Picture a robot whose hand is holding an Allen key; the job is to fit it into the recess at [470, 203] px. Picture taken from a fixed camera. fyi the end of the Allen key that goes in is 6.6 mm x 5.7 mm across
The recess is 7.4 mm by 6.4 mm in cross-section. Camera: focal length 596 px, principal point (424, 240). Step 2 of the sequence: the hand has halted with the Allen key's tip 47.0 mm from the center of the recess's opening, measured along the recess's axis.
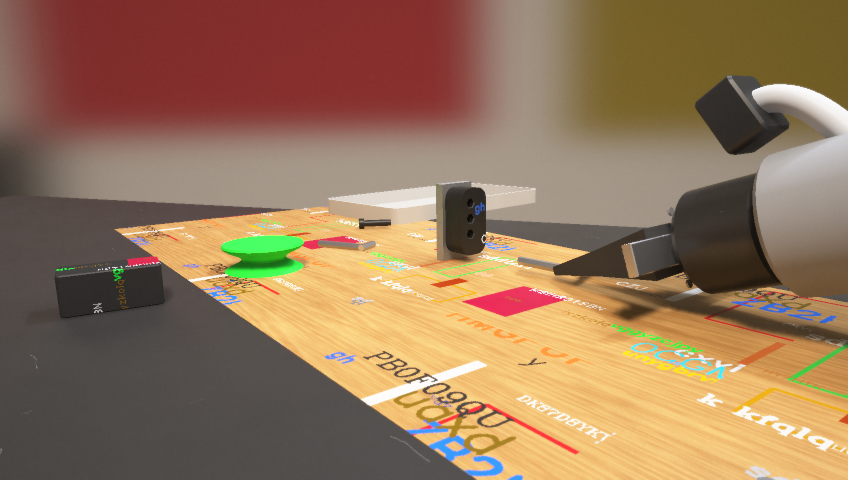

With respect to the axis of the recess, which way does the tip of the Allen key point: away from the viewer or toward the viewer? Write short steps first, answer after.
If it were straight, the Allen key would be seen about 51° from end-on
It's seen about 60° from end-on
Its back end leans 60 - 51 = 9° away from the viewer, so its tip points toward the viewer
Answer: Toward
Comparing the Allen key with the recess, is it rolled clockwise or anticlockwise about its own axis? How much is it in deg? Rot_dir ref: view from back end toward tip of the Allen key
Hard to tell from this view: probably between 13 degrees clockwise and 26 degrees anticlockwise. I'd look again from closer, or from another side.
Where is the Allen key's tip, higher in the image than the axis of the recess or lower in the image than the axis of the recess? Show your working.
Tip at (519, 260), recess at (470, 203)
Gap along the axis ≈ 47.0 mm
Pushed straight in, it lands at (473, 250)
Its miss has a component of 46.5 px toward the bottom of the picture
Scale that way ≈ 1.29 px/mm
Offset = 46.5 / 1.29 = 36.0 mm
Answer: Lower
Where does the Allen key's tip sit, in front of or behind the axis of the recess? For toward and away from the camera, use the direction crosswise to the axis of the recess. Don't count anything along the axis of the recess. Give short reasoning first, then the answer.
Tip at (519, 260), recess at (470, 203)
Gap along the axis ≈ 47.0 mm
Pushed straight in, it lands at (473, 250)
Its miss has a component of 10.4 px away from the viewer
Scale that way ≈ 0.9 px/mm
Offset = 10.4 / 0.9 = 11.6 mm
Answer: Behind
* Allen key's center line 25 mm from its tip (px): (549, 266)
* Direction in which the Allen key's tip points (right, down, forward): [-0.76, -0.15, 0.64]
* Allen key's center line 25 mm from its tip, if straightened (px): (546, 266)
